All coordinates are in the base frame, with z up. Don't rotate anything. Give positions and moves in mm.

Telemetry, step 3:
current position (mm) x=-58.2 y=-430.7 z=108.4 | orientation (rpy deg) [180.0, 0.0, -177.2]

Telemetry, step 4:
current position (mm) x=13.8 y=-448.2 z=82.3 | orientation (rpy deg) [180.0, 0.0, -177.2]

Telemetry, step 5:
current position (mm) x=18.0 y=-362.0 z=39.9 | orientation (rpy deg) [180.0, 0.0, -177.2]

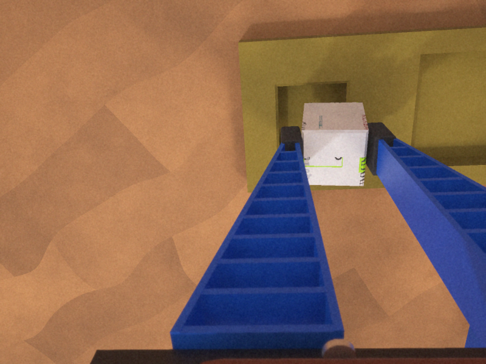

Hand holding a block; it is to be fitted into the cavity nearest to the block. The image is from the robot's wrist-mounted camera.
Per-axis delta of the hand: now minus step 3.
x=76.2 y=68.7 z=-68.5
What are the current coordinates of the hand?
x=18.0 y=-362.0 z=39.9
